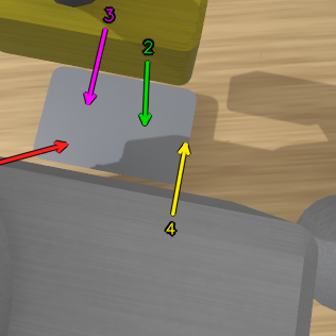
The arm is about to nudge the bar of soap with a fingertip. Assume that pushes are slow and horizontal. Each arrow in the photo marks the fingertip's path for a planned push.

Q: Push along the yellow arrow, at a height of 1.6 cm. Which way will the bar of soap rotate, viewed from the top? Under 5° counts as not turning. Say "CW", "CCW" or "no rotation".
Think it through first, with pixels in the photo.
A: The push goes from (172, 214) to (185, 144).
In the photo, it goes mostly up.
The center of mass is at (119, 127).
The push's line passes right of the center of mass.
Pushing up, right of the center of mass, turns it counterclockwise.
Answer: CCW
